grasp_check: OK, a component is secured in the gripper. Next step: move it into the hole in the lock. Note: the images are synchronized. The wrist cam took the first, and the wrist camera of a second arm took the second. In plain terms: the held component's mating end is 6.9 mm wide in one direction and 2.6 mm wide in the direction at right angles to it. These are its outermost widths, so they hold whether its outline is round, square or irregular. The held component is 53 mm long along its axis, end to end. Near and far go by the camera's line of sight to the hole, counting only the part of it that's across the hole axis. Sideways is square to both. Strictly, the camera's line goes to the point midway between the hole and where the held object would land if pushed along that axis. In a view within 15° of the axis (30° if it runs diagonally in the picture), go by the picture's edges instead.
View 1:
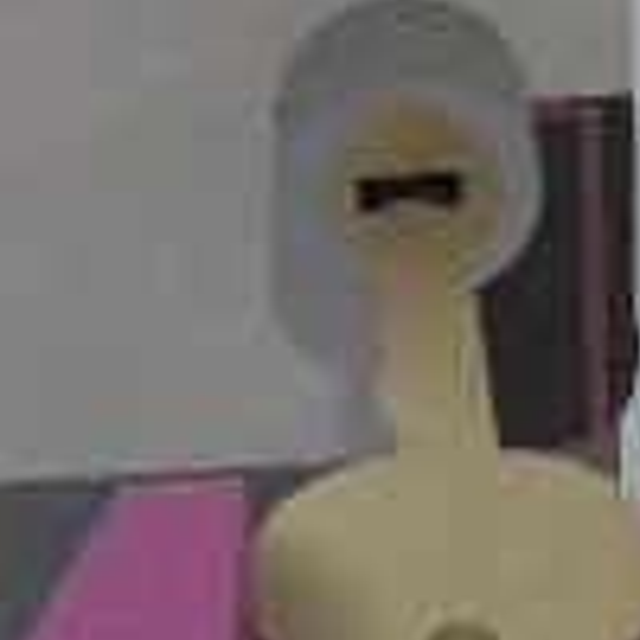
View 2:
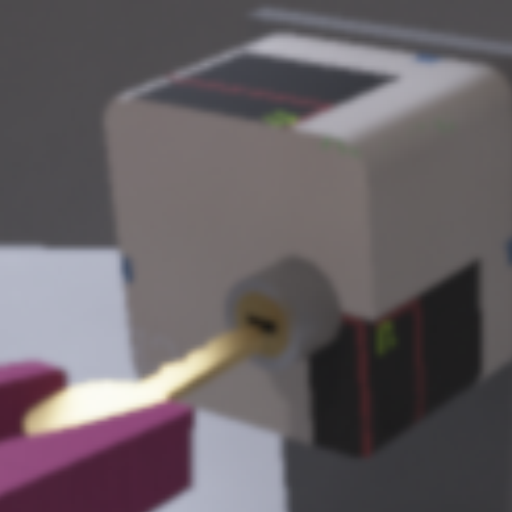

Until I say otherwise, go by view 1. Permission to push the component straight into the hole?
No. Move the component 1.1 mm closer to the camera. Then slide it straight in.
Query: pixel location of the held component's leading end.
(410,216)
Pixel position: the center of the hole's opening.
(410,192)
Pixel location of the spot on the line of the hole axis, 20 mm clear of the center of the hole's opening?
(424,353)
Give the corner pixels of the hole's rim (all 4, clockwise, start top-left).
(356,177), (462,171), (463,207), (358,213)
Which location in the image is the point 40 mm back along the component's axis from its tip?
(453,574)
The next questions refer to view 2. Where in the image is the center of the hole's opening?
(262,325)
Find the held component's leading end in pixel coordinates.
(257,333)
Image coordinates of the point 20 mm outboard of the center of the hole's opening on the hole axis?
(189,366)
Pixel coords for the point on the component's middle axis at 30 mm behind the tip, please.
(146,397)
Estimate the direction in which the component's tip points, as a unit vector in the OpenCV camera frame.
[0.59, -0.38, 0.71]
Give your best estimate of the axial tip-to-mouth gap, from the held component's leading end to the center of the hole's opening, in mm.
1.4 mm
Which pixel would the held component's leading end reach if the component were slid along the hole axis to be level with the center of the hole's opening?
(262,330)
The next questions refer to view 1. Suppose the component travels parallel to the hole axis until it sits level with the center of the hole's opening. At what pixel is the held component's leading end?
(410,206)
